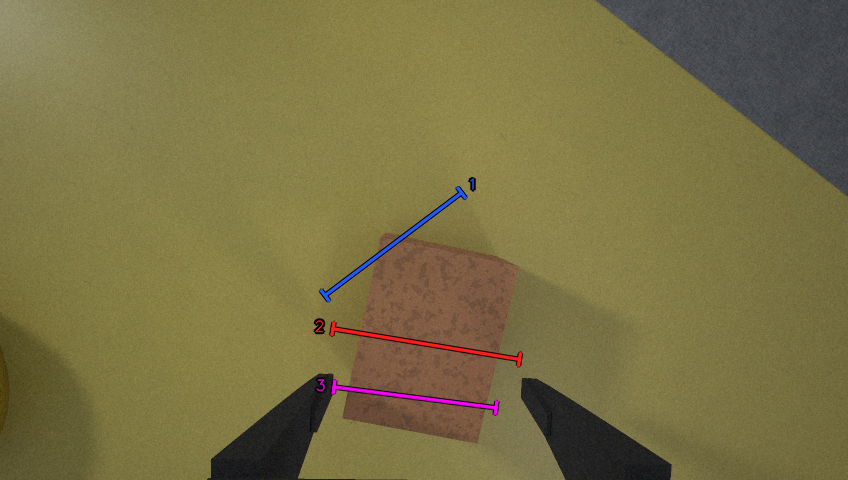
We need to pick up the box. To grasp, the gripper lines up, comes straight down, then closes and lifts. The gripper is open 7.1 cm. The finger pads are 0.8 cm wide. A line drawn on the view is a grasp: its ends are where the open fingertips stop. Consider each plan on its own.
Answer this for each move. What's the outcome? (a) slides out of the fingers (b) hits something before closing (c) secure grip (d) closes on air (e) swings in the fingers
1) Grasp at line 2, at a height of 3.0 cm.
c
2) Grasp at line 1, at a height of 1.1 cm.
a
